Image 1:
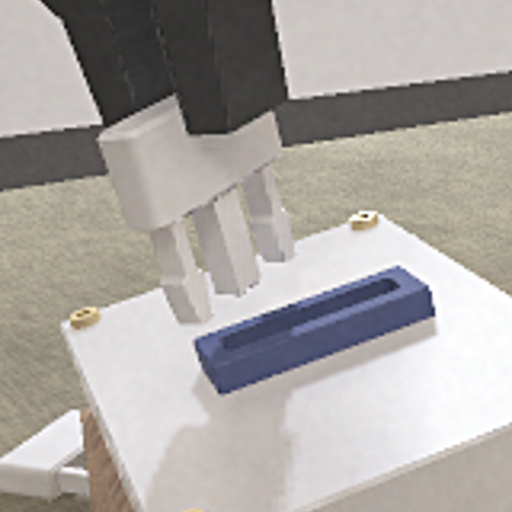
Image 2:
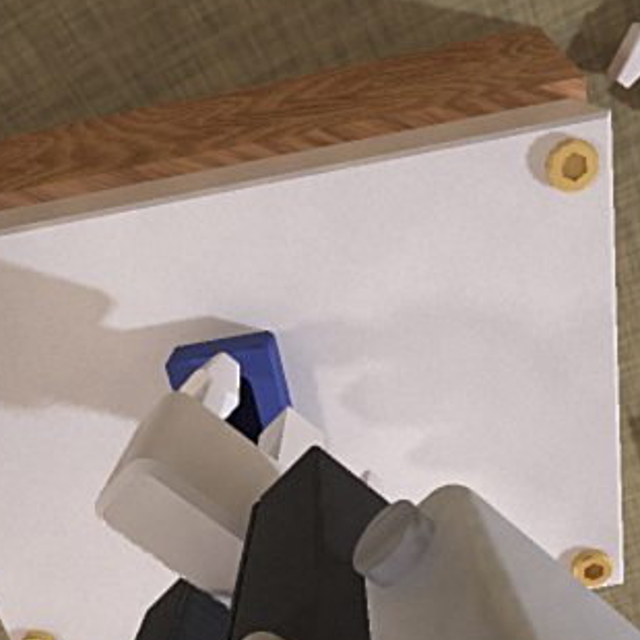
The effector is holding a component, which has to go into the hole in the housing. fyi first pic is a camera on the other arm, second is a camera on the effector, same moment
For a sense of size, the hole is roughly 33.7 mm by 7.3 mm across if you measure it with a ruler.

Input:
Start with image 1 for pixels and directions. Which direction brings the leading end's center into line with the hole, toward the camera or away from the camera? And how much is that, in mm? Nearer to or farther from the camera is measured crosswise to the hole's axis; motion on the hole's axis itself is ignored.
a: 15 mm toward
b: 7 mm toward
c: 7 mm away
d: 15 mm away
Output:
b

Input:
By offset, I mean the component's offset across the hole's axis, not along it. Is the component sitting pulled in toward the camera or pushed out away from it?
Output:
Pushed out away from the camera, 7 mm.

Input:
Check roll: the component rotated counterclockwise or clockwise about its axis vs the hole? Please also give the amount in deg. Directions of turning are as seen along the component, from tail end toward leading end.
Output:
37 degrees counterclockwise

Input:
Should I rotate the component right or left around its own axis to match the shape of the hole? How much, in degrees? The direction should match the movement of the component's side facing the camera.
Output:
37 degrees left

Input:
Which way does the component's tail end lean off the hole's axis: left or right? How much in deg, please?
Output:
0 degrees
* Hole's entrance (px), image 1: (310, 312)
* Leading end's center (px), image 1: (239, 288)
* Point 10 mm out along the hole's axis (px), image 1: (296, 261)
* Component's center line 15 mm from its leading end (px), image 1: (216, 210)
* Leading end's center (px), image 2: (292, 433)
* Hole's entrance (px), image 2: (252, 482)
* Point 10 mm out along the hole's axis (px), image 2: (243, 518)
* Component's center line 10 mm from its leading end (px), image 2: (286, 468)
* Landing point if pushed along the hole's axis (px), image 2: (295, 415)
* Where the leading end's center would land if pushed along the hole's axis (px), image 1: (247, 316)
